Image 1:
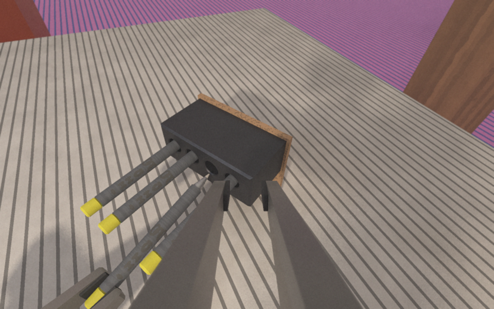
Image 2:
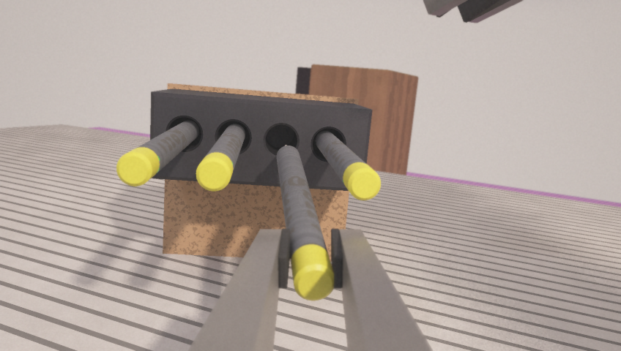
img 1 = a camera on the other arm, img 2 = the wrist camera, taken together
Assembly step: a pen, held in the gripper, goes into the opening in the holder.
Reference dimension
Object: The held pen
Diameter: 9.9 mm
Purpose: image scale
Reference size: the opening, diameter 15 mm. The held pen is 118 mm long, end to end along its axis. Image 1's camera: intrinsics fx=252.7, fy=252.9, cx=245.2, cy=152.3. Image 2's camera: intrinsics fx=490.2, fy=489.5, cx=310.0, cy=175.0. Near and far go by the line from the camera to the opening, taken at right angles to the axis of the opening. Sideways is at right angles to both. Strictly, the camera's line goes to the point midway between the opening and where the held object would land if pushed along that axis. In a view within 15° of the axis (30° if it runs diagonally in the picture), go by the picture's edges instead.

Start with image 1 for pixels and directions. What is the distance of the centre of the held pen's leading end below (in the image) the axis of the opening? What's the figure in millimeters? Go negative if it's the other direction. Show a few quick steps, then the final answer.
Leading end at (209, 174), opening at (210, 168)
Gap along the axis ≈ 4.7 mm
Pushed straight in, it lands at (212, 170)
Its miss has a component of 3.0 px down in the image
Scale that way ≈ 1.17 px/mm
Offset = 3.0 / 1.17 = 2.6 mm
Final answer: 2.6
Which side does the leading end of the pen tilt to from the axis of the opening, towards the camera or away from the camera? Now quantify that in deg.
towards, 6 degrees
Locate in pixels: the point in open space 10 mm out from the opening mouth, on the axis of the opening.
(202, 175)
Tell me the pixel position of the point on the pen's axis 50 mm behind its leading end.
(167, 221)
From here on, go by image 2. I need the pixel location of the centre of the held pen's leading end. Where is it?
(285, 146)
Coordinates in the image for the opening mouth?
(281, 140)
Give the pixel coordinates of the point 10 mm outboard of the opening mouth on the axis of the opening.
(282, 143)
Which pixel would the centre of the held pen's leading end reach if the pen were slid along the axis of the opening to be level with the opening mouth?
(285, 144)
